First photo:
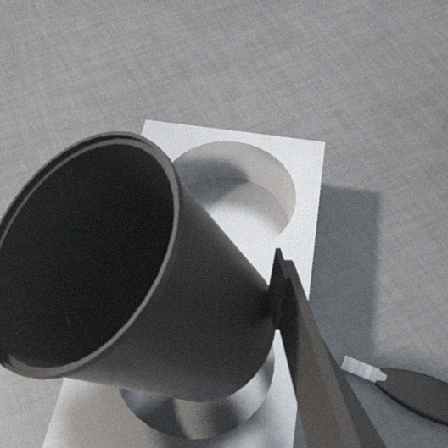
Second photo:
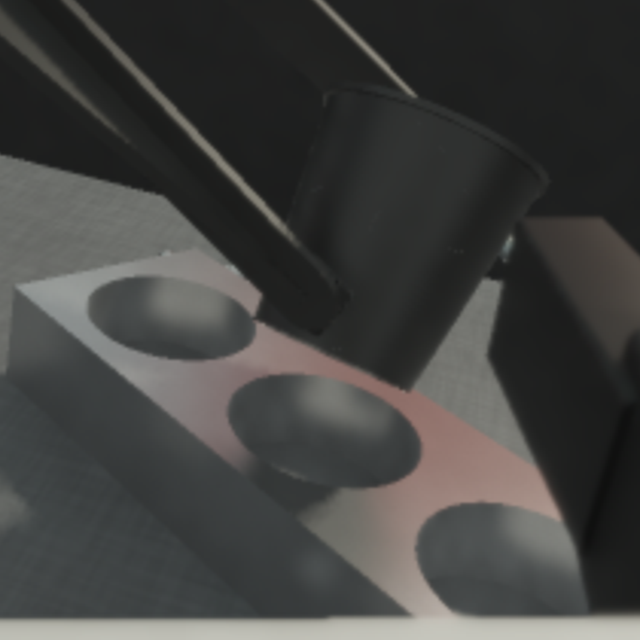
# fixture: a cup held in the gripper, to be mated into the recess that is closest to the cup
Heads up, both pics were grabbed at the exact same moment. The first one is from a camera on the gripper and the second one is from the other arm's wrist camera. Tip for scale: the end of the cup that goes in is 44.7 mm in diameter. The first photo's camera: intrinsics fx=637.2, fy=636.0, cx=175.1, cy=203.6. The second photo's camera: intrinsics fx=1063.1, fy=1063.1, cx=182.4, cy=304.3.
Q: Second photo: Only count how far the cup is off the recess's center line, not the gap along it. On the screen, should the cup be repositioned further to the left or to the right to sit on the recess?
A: It should be repositioned further to the right.

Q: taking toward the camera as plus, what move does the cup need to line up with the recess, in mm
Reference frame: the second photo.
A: -5.1 mm

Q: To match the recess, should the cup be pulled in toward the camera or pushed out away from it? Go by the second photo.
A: Pushed out

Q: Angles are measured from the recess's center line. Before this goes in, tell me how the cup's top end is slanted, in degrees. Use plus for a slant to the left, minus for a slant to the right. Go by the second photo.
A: -11°

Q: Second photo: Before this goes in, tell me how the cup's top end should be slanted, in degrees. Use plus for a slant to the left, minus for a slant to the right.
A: +11°

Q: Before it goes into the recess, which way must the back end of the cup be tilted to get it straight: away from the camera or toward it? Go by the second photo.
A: The back end must be tilted 30° toward the camera.
